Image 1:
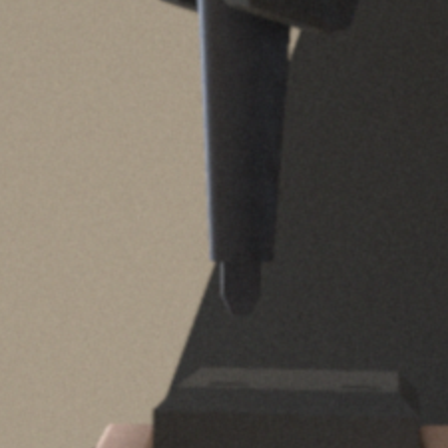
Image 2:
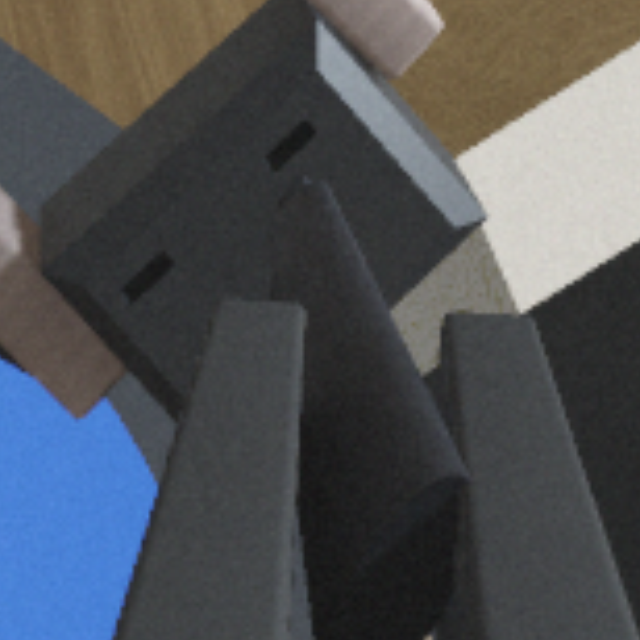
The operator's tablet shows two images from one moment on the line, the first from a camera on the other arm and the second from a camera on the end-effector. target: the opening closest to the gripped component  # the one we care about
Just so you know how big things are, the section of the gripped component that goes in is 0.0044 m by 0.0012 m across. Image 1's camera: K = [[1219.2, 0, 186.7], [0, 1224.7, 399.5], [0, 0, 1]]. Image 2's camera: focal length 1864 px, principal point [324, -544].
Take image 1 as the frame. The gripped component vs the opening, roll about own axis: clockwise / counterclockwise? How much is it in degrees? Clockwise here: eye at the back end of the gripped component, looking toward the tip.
counterclockwise, 16.8 degrees
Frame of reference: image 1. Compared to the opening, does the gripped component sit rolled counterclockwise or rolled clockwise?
counterclockwise
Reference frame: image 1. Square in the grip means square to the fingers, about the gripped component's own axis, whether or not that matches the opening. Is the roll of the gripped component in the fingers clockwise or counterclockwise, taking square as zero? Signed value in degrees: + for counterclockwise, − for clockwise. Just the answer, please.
-30.0
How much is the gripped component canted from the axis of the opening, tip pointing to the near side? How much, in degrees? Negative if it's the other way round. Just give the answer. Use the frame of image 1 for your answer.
-1.5
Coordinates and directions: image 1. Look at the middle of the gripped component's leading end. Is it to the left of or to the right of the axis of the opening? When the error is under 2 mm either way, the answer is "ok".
ok
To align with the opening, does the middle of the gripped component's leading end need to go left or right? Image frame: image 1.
left
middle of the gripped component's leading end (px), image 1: [240, 314]
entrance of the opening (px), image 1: [229, 384]
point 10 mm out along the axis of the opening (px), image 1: [230, 296]
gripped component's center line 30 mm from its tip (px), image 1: [245, 39]
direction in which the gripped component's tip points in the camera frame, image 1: [-0.01, 0.98, 0.18]
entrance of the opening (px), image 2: [289, 146]
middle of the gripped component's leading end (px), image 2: [288, 192]
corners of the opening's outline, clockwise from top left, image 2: [260, 160], [305, 118], [318, 132], [273, 174]
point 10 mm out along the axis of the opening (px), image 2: [307, 194]
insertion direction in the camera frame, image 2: [-0.15, 0.01, 0.99]
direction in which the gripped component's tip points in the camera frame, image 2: [-0.12, 0.02, 0.99]
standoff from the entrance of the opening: 8 mm
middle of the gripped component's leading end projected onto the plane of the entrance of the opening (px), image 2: [275, 154]
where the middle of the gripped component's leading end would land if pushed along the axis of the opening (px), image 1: [239, 384]
